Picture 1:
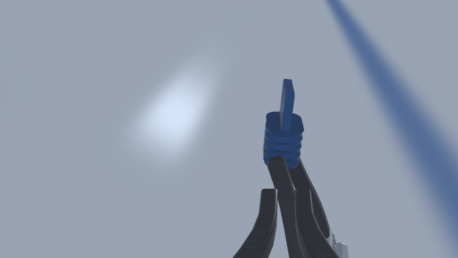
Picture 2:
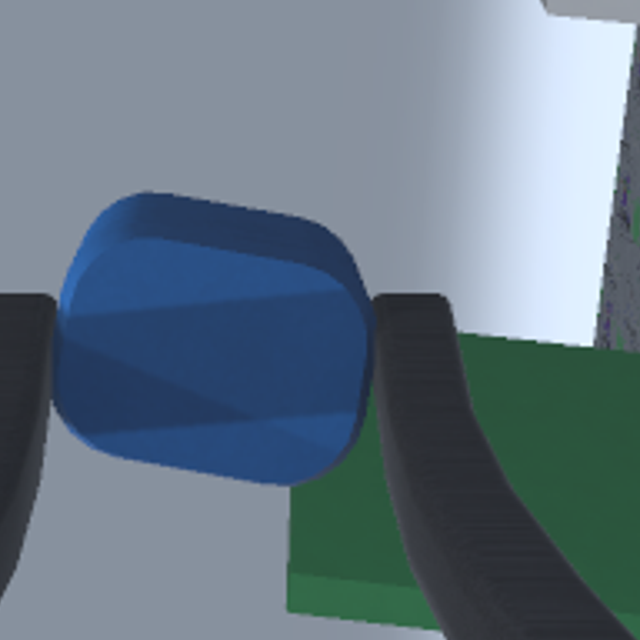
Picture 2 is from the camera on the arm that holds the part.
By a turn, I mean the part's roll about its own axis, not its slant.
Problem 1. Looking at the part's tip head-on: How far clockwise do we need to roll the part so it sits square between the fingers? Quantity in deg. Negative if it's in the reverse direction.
10
